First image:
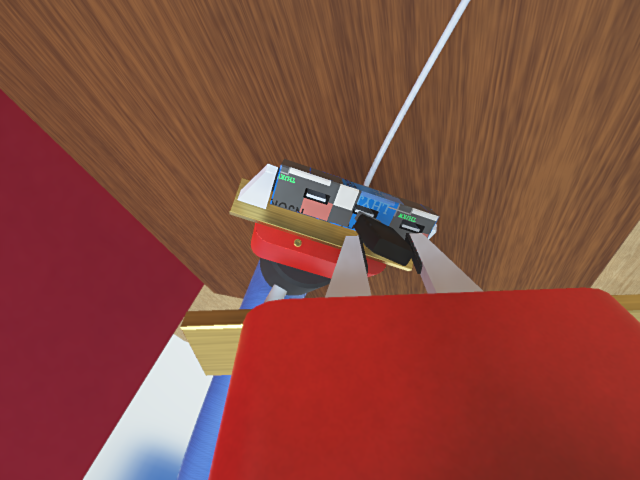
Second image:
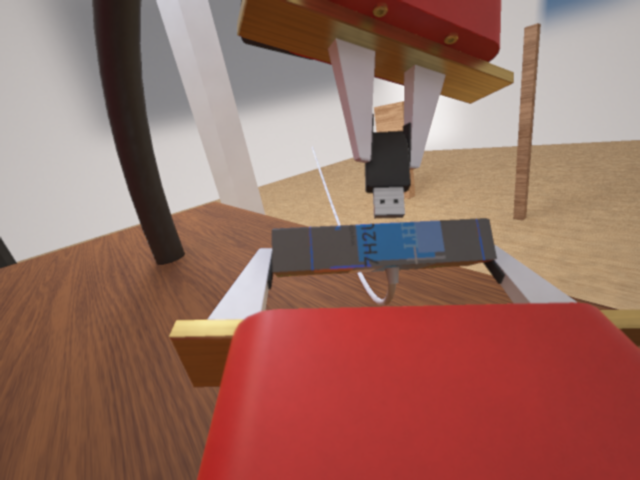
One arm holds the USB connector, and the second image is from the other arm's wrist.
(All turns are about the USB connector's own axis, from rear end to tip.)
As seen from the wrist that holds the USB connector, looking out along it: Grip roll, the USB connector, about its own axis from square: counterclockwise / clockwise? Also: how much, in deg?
29° clockwise

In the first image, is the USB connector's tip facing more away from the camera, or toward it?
Away
